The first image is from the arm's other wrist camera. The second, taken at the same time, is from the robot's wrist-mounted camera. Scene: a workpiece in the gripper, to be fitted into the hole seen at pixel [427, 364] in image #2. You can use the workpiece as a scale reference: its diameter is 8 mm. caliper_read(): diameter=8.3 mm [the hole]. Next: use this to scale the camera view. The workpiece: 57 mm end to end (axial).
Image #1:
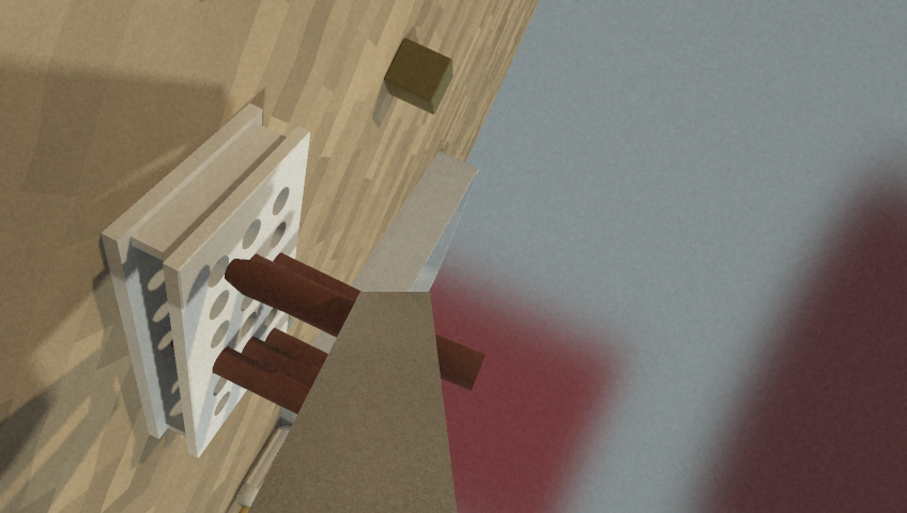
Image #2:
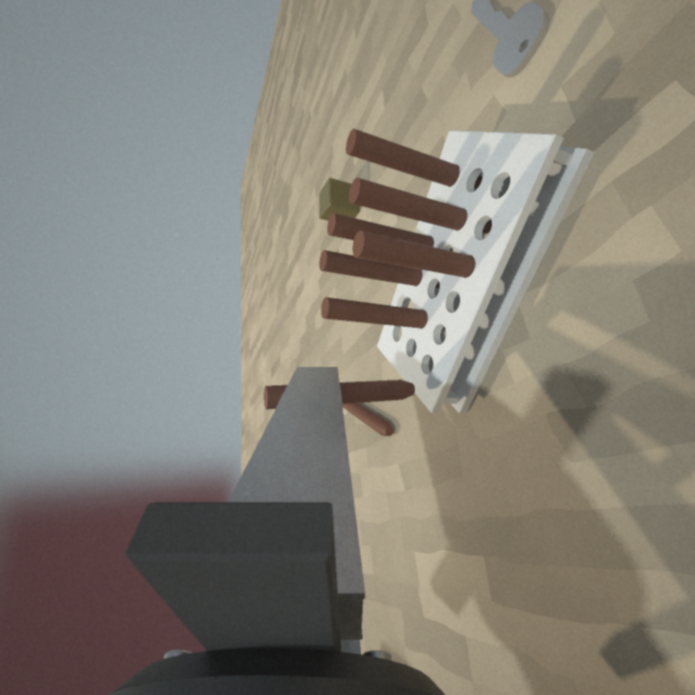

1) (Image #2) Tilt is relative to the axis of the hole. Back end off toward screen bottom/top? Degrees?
Toward screen bottom, 3.9°
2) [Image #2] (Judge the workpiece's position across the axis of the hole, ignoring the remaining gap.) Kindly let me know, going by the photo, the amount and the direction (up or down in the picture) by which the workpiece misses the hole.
Down, 10.0 mm
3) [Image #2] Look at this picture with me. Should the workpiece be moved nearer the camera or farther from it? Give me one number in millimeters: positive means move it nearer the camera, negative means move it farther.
+1.7 mm
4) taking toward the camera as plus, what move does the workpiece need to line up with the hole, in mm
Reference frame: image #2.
+1.7 mm
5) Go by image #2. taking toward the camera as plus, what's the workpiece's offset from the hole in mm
-1.7 mm
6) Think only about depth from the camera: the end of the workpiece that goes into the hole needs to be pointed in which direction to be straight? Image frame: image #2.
Away from the camera
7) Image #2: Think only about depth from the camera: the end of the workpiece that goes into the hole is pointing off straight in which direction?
Toward the camera
